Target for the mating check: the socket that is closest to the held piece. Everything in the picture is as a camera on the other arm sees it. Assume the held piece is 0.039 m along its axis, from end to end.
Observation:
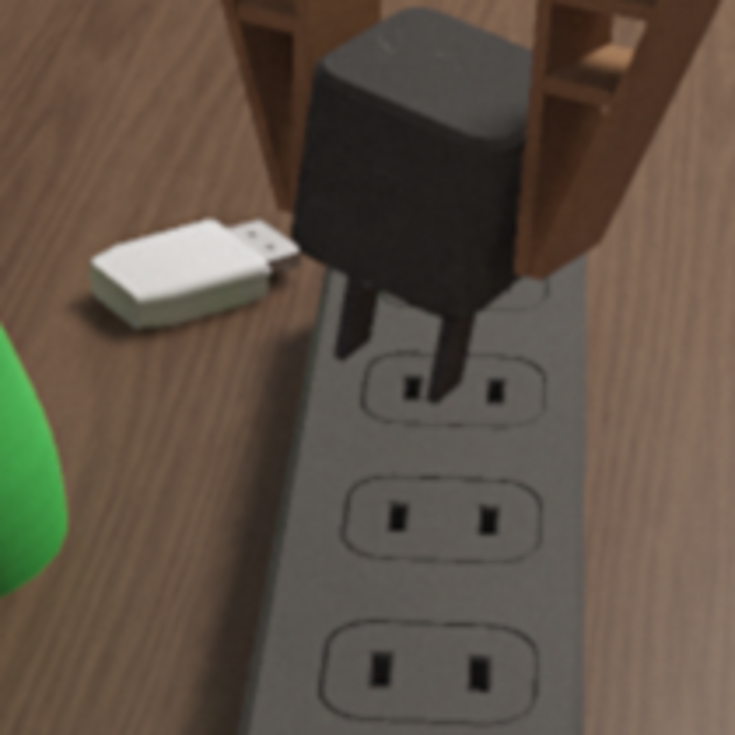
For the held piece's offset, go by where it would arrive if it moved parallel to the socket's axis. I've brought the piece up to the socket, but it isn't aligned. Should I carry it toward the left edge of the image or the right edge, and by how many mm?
The right edge, 4.3 mm
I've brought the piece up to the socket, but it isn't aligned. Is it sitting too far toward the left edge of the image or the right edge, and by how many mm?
The left edge, 4.3 mm
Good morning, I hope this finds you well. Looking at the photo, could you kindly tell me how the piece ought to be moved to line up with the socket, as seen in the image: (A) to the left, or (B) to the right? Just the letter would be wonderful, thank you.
B
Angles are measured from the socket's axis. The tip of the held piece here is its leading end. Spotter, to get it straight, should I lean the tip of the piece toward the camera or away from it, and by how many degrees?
Toward the camera, 5°
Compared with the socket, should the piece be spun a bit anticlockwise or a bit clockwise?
anticlockwise
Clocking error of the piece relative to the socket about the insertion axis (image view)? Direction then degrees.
CW 27 deg
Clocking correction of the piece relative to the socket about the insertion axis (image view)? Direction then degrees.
CCW 27 deg
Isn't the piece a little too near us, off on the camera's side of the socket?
No
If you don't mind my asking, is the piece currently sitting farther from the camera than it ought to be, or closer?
farther
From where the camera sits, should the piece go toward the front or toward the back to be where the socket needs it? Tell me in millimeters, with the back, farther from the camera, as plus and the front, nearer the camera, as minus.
-1.5 mm
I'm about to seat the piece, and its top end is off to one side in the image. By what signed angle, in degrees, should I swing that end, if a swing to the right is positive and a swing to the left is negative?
-9°
